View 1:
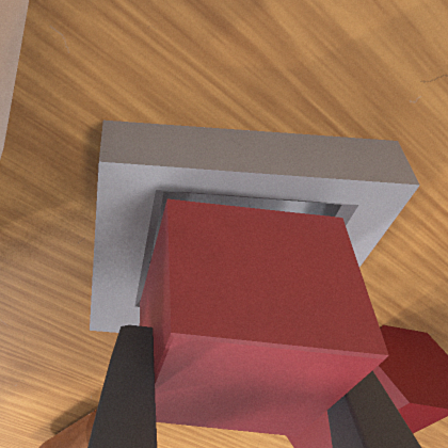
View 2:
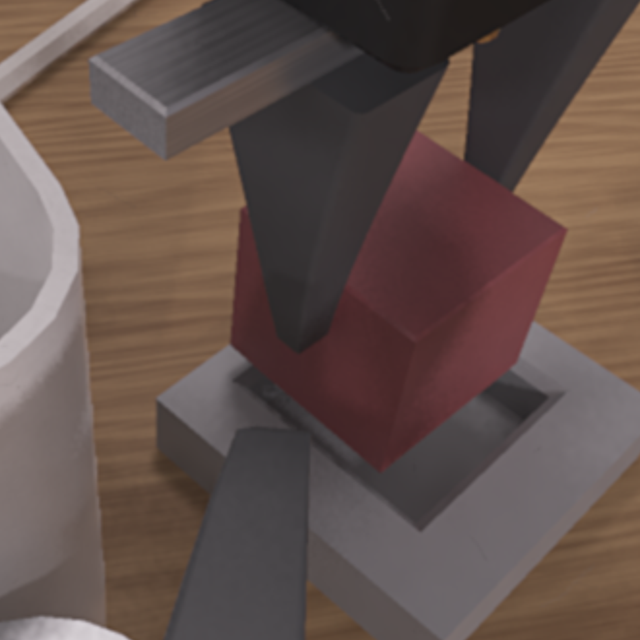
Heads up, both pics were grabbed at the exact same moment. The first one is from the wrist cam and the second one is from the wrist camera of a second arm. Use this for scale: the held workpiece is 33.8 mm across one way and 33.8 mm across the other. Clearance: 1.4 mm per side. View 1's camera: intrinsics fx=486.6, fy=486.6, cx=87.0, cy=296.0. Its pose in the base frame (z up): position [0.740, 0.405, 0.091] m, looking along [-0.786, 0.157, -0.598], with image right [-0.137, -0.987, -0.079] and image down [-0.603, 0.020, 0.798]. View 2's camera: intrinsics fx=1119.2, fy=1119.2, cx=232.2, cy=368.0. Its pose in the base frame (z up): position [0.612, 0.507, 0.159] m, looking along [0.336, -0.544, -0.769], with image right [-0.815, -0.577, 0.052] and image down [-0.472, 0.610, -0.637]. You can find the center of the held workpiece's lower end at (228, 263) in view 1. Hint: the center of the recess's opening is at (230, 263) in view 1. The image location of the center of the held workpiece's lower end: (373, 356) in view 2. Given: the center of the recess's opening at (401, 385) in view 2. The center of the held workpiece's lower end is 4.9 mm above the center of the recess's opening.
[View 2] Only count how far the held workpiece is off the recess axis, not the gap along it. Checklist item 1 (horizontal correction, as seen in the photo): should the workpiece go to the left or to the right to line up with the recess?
Right
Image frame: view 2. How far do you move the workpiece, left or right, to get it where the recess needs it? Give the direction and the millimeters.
5.8 mm right
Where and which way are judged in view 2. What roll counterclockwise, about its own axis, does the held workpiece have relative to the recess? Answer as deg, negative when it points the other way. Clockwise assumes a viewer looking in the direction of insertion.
-2.4
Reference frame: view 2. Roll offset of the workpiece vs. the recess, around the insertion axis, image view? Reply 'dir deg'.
cw 2.4
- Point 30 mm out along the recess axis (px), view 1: (245, 378)
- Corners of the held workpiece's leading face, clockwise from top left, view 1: (169, 199), (338, 217), (274, 313), (142, 299)
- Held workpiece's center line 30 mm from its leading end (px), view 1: (243, 388)
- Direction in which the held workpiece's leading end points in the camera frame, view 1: [0.08, -0.80, 0.60]
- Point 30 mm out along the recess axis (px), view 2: (435, 258)
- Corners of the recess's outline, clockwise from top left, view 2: (248, 381), (387, 275), (553, 389), (418, 516)
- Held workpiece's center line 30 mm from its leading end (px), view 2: (403, 223)
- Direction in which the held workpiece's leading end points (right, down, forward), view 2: [-0.05, 0.64, 0.77]
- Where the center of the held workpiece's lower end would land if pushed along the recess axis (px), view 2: (368, 374)
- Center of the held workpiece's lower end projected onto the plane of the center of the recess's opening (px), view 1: (226, 247)
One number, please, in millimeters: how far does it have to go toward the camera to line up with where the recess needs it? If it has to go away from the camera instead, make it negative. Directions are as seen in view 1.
-5.8 mm
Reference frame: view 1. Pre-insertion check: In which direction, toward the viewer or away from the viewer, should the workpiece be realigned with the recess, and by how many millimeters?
Away from the viewer, 5.8 mm
